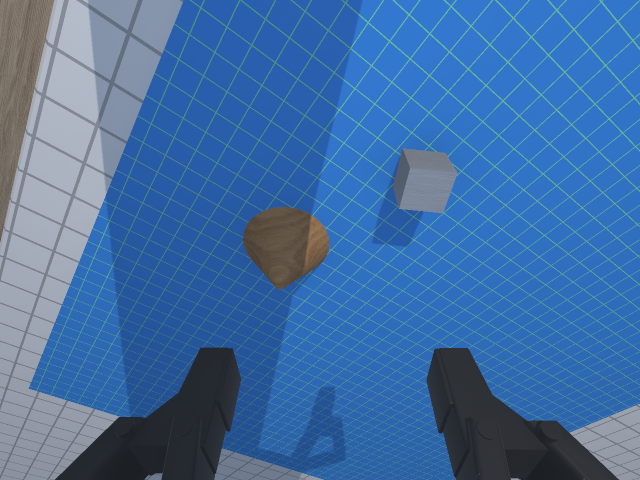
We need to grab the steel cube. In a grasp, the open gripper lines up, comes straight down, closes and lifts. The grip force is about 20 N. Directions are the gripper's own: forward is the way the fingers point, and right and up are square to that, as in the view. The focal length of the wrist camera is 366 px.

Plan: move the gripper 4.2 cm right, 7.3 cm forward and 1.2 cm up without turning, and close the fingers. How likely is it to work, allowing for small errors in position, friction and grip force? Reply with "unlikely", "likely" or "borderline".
borderline
